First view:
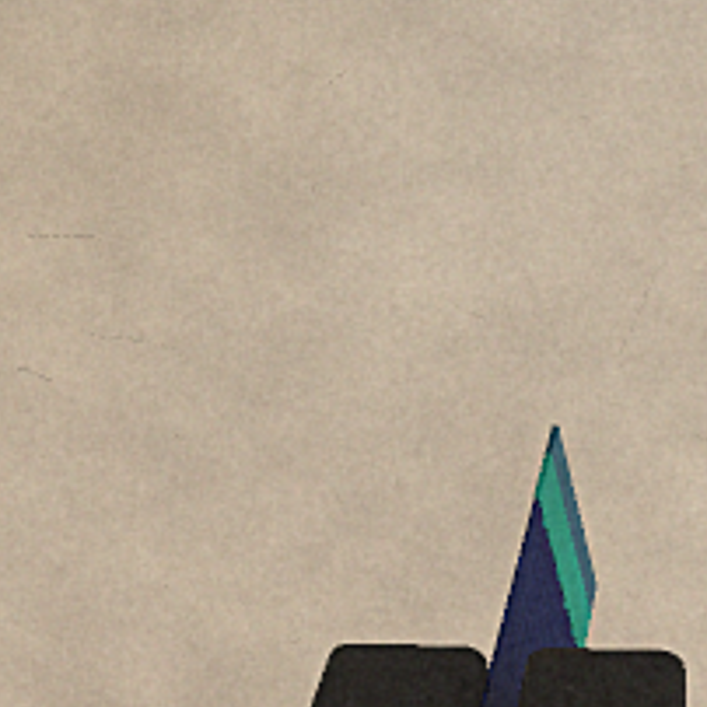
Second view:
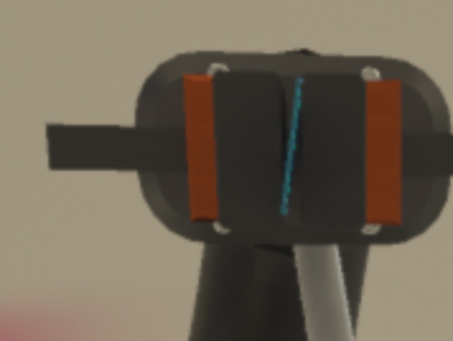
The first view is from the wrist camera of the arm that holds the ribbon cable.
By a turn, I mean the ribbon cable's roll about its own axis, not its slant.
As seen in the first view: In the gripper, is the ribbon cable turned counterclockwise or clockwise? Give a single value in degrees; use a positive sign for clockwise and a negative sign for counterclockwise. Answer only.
-8
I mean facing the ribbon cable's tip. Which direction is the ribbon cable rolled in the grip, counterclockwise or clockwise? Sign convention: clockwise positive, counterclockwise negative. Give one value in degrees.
+8
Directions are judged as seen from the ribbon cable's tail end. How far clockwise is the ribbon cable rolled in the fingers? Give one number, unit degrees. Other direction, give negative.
-8
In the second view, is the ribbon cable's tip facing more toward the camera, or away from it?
toward
